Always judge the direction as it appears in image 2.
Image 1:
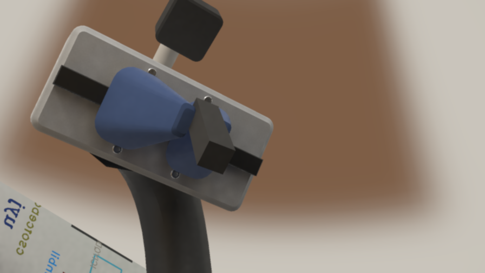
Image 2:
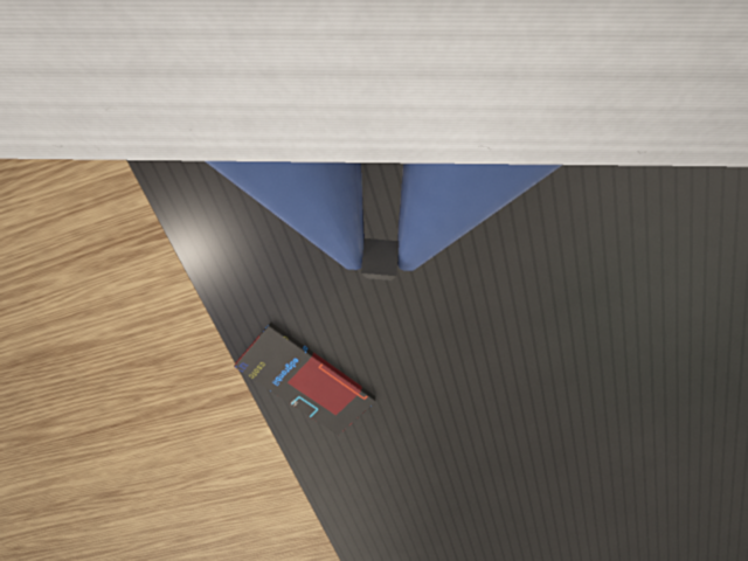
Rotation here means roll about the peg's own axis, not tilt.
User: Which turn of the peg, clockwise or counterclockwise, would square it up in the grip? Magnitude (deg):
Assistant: Counterclockwise, 4°
